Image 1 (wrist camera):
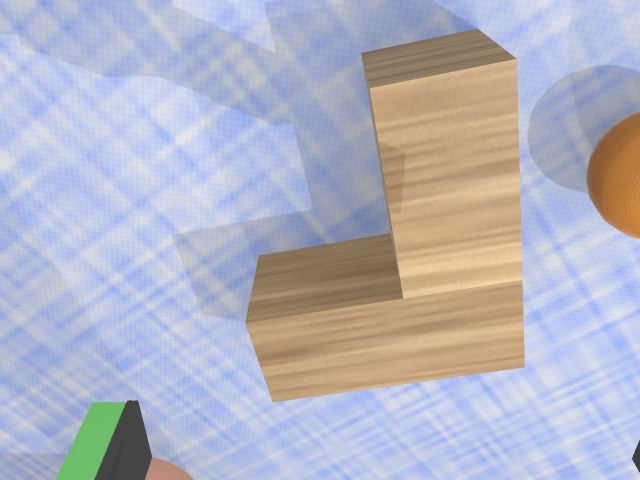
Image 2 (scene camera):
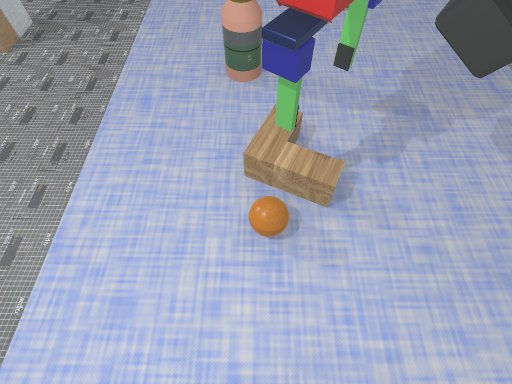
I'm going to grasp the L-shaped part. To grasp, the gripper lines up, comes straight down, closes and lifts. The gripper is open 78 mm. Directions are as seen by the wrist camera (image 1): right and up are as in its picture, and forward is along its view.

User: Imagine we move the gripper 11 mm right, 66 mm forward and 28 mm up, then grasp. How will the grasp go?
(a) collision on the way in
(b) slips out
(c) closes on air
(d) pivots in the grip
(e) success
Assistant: e
